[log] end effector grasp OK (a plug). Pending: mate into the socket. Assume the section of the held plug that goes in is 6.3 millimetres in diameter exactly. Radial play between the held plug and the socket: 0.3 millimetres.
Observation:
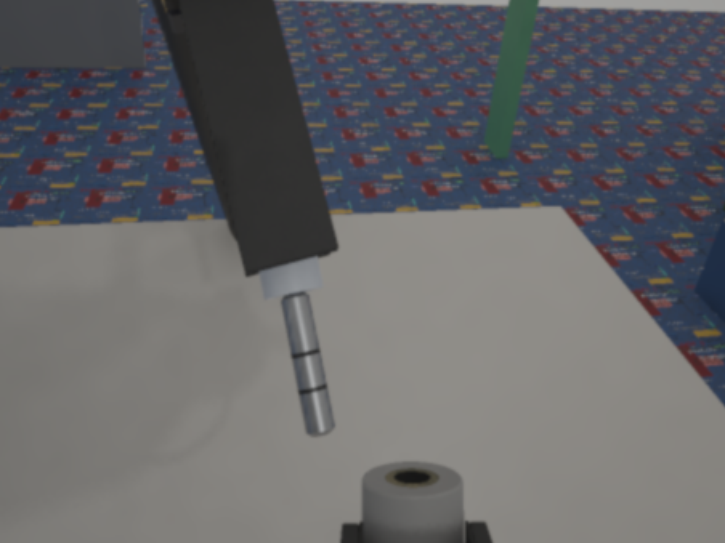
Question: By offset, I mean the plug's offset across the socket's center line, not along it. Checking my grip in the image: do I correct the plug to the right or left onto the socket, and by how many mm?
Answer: Right, 18 mm

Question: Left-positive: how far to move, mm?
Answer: -18 mm

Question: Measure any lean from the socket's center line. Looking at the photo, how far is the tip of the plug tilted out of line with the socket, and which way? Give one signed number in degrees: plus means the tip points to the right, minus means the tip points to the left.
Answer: 12°

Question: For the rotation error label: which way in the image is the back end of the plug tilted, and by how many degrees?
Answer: Left, 12°

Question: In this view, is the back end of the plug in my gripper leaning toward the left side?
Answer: Yes

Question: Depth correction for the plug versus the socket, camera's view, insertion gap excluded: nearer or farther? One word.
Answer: nearer

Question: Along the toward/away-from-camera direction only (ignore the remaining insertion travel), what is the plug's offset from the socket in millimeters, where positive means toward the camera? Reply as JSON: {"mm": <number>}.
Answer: {"mm": -17}

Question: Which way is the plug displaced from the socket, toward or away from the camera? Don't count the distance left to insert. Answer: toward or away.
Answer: away

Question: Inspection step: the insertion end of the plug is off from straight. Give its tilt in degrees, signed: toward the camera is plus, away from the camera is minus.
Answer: 5°
